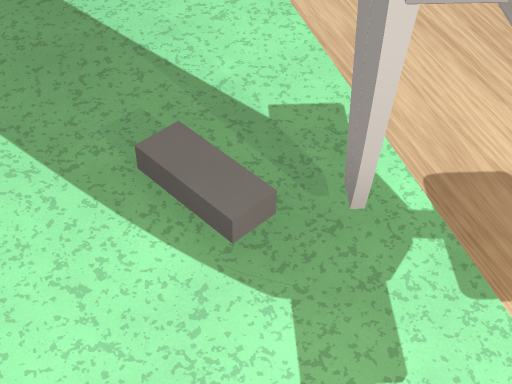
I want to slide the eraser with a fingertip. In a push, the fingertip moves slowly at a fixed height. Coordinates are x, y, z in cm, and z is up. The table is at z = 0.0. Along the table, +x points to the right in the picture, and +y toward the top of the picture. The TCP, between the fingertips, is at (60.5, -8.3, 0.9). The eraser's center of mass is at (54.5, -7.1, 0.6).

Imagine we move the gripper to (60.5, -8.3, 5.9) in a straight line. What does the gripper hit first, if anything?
Nothing
